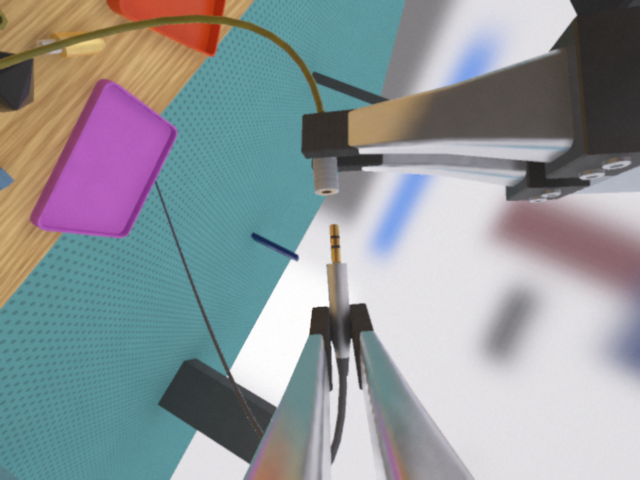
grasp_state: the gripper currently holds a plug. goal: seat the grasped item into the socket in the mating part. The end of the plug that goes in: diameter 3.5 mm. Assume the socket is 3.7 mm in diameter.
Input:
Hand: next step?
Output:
Shift the plug 2 mm left and 3 mm to the near side. Then push it straight in.

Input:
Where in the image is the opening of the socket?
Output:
(326, 191)

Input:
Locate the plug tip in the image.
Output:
(334, 224)

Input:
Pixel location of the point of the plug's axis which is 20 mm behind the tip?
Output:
(337, 280)

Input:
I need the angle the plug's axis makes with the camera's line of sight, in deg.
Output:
80

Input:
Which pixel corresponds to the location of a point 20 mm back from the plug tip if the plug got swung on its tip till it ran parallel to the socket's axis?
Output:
(337, 280)

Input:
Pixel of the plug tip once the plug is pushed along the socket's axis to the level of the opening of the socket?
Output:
(332, 194)

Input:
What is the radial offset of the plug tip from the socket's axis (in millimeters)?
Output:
4
